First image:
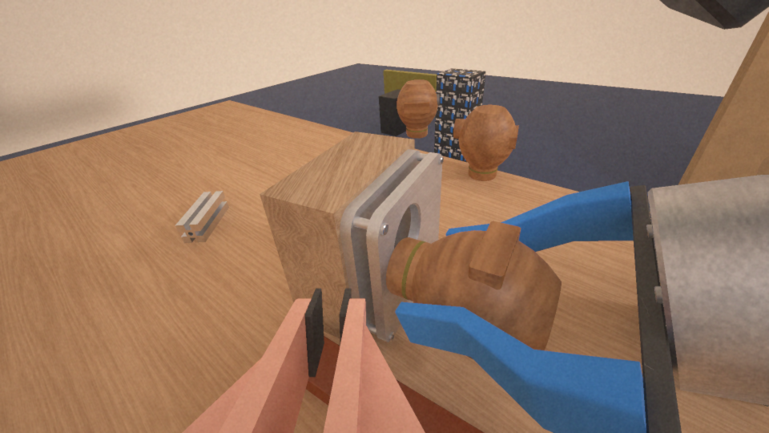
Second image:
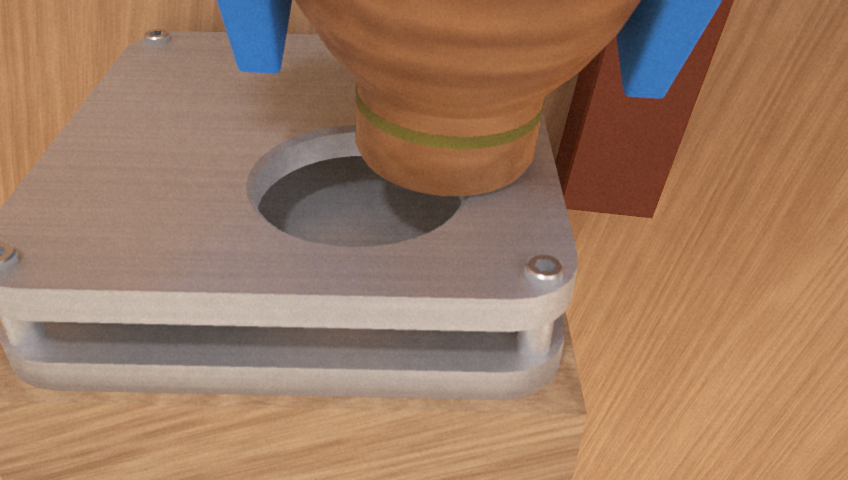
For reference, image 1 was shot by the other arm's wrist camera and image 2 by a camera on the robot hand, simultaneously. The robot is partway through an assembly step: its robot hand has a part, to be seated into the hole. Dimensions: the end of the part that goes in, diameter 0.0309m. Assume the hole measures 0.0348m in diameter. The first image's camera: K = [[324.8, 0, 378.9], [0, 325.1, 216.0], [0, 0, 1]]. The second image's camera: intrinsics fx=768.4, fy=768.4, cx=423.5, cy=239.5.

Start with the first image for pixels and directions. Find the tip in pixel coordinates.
(399, 264)
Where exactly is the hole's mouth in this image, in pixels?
(408, 235)
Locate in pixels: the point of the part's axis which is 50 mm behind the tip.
(495, 296)
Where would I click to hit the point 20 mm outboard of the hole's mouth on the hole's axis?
(443, 244)
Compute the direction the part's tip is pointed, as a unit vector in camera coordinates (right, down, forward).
[-0.86, -0.23, 0.46]
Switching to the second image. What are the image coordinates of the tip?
(444, 147)
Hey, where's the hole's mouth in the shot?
(359, 178)
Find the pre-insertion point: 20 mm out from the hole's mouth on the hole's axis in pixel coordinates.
(356, 65)
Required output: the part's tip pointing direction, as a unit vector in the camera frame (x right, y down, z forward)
[-0.07, 0.78, 0.62]
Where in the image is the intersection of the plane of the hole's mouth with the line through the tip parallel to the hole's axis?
(444, 151)
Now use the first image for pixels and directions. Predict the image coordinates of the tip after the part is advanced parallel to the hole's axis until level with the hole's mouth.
(398, 264)
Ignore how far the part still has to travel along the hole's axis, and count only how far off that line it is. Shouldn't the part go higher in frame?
Yes
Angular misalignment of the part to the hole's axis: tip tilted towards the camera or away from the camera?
away
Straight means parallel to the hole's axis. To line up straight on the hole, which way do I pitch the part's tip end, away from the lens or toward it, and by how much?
Toward the lens, 2.5°
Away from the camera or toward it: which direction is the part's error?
Toward the camera.
